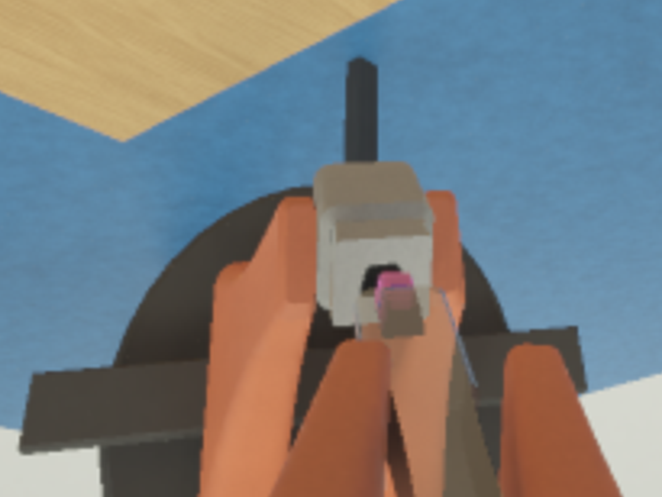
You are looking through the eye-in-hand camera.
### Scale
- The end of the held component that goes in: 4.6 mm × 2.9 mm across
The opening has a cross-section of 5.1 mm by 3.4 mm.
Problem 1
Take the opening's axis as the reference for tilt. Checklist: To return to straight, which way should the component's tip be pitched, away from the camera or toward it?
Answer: The tip should be pitched 2.7° away from the camera.

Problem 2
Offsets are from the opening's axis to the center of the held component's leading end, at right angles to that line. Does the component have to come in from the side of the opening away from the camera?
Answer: No

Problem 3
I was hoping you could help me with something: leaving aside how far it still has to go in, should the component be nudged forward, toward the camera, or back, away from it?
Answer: back

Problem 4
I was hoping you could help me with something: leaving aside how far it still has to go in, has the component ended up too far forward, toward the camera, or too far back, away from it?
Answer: forward

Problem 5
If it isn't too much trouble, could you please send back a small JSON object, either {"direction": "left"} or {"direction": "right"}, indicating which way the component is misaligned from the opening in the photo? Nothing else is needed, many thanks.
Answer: {"direction": "right"}
